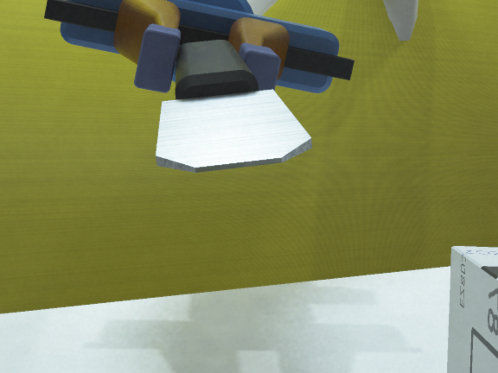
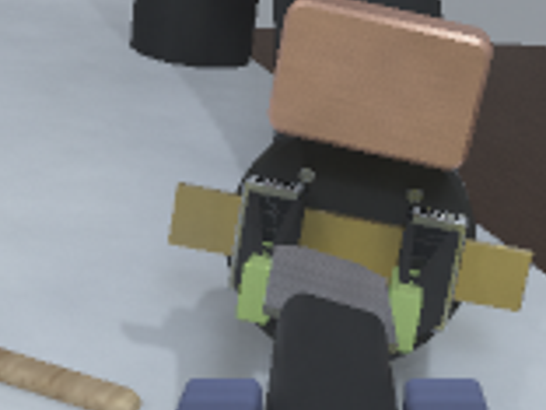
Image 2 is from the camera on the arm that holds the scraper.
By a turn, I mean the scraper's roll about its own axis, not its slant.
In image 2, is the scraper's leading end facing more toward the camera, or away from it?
away

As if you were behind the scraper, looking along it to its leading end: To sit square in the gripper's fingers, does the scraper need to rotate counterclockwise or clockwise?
counterclockwise

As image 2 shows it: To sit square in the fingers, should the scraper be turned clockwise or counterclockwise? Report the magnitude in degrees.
17.5° counterclockwise
